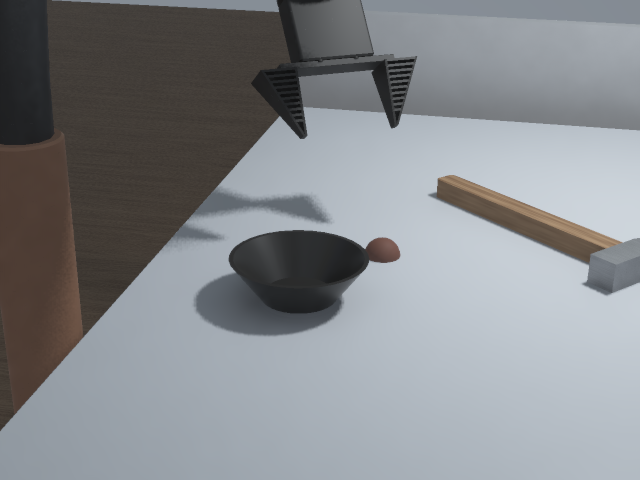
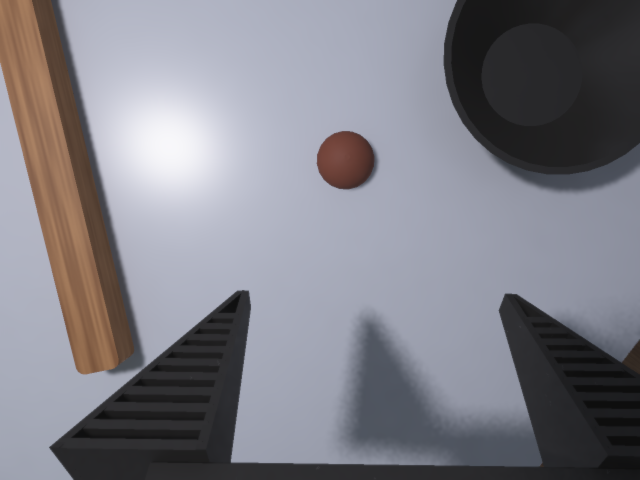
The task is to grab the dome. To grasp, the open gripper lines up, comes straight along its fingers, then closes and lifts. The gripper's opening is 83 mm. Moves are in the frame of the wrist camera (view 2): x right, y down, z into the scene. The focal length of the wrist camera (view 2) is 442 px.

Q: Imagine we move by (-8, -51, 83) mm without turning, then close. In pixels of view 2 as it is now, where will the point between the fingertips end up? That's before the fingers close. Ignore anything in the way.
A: (339, 179)

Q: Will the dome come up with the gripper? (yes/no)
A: no

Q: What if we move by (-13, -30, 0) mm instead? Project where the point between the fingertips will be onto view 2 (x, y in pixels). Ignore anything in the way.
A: (335, 208)

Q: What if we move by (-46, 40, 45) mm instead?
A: (255, 378)
